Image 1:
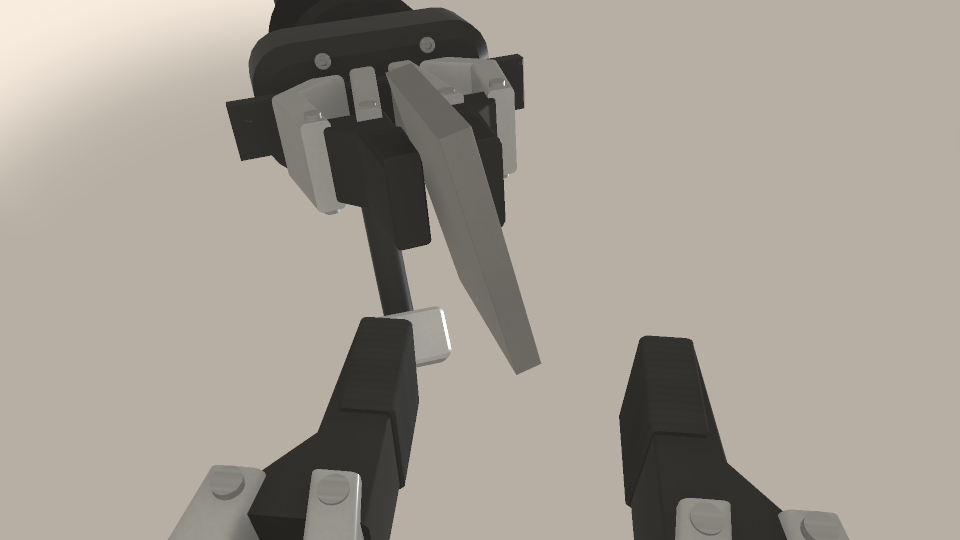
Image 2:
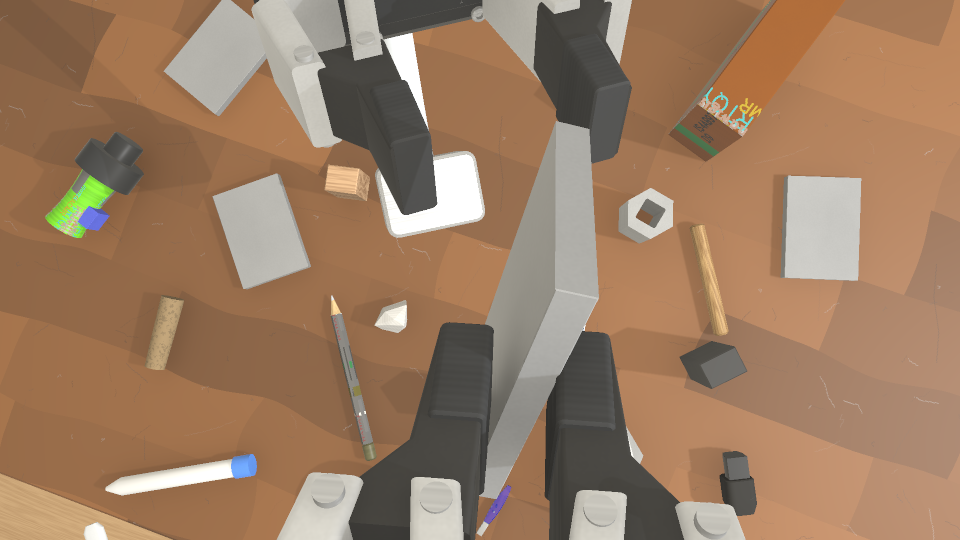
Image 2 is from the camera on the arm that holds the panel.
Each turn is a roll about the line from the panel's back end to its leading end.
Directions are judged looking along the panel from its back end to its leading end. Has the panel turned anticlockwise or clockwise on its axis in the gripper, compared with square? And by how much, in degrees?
Clockwise, 12°

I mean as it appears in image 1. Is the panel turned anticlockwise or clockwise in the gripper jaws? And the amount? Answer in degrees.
Anticlockwise, 12°

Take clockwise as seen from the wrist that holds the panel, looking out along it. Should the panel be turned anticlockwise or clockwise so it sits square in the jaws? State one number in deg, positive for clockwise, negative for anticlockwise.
-12

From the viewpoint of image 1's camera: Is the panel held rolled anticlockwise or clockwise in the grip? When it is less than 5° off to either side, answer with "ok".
Anticlockwise
